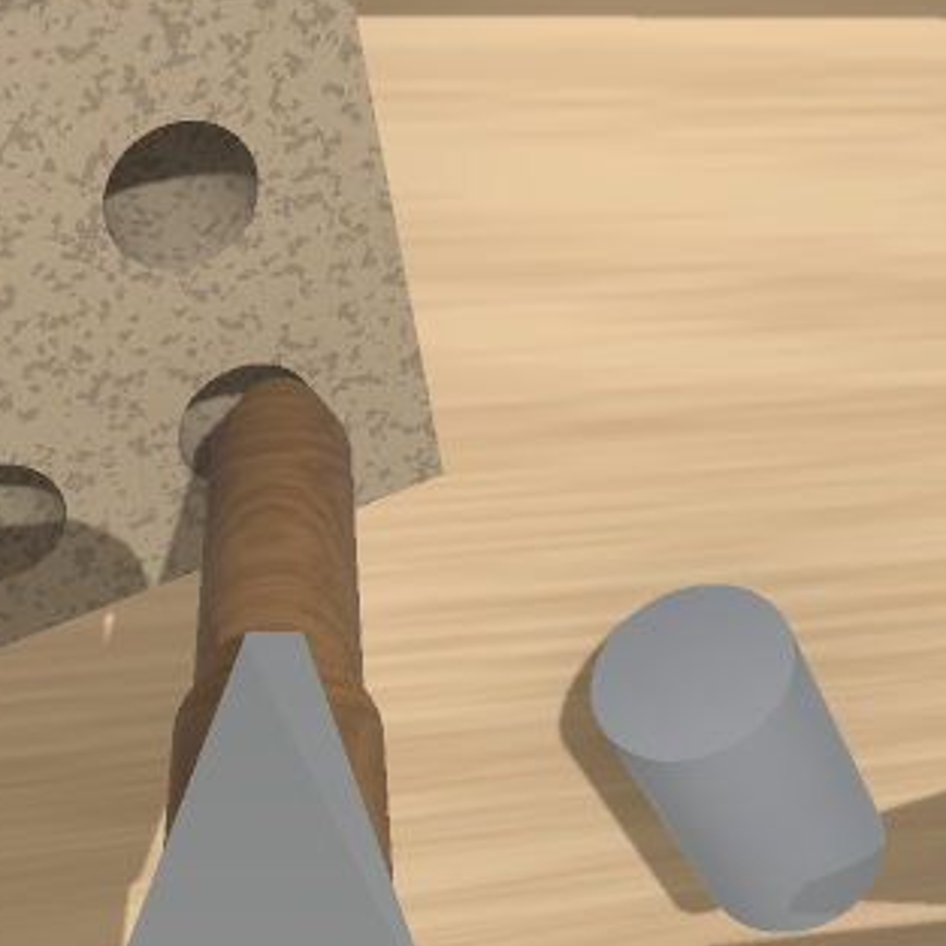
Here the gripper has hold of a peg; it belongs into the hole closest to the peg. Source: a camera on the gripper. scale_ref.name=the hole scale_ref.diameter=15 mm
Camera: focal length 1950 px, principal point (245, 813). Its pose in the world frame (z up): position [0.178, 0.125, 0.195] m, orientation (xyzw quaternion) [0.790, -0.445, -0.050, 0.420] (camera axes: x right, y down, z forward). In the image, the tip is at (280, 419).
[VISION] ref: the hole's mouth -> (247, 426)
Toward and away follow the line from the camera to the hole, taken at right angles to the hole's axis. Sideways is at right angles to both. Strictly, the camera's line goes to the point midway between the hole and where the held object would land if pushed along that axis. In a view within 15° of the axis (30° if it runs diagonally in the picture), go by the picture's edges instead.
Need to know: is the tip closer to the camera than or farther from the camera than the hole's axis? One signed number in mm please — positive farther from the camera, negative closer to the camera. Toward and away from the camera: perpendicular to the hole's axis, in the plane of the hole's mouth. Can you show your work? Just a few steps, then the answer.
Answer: Tip at (280, 419), hole at (247, 426)
Gap along the axis ≈ 1.8 mm
Pushed straight in, it lands at (275, 409)
Its miss has a component of 1.7 px closer to the camera
Scale that way ≈ 7.61 px/mm
Offset = 1.7 / 7.61 = 0.2 mm
So: -0.2
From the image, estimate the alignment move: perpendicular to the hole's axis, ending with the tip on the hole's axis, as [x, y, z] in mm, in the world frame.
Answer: [-3.0, 1.4, 0.0]
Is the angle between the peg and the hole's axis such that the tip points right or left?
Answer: right
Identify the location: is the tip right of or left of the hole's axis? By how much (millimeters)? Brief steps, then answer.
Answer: Tip at (280, 419), hole at (247, 426)
Gap along the axis ≈ 1.8 mm
Pushed straight in, it lands at (275, 409)
Its miss has a component of 32.7 px right
Scale that way ≈ 9.81 px/mm
Offset = 32.7 / 9.81 = 3.3 mm
So: 3.3 mm right
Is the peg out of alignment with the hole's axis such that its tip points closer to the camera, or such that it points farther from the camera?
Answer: farther
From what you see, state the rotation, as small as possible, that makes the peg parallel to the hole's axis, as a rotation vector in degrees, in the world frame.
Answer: [20, 3, 0]
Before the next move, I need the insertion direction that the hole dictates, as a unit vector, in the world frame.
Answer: [0.00, 0.00, -1.00]
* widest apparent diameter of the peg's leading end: 90 px
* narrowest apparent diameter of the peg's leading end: 82 px
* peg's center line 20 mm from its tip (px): (279, 516)
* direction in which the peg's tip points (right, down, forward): [0.02, -0.61, 0.79]
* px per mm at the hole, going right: 9.8
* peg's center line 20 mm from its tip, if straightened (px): (344, 540)
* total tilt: 21 degrees
